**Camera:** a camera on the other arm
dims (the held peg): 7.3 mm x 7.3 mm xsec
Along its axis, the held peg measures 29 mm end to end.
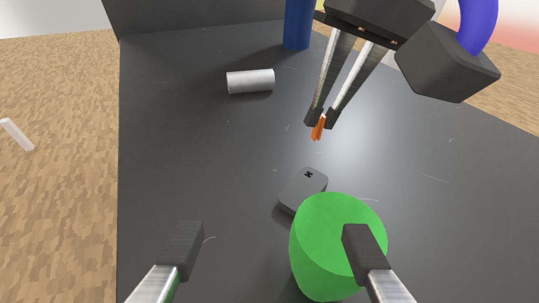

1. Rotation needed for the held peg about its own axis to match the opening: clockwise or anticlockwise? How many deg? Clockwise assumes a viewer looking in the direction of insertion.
Unclear from this view: somewhere between 0° and 53° anticlockwise. I'd look again from closer, or from another side.
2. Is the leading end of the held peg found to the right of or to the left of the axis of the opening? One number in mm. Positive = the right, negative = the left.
-1
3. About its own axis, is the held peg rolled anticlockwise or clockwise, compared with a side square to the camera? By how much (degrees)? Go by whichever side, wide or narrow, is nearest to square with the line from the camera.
Can't tell exactly from this view: somewhere between 27° anticlockwise and 80° anticlockwise. I'd look again from closer, or from another side.
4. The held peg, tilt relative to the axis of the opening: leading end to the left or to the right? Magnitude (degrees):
Left, 2°
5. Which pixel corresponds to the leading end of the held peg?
(315, 138)
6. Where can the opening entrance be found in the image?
(308, 174)
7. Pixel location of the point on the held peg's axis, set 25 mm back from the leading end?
(320, 119)
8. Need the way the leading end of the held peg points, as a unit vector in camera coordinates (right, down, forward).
[-0.05, 0.71, 0.71]
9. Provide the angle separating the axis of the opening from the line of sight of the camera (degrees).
43°
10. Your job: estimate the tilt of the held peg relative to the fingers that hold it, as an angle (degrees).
19°
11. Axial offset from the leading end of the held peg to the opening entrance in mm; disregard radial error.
56 mm
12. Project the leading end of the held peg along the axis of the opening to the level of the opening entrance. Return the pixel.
(308, 174)
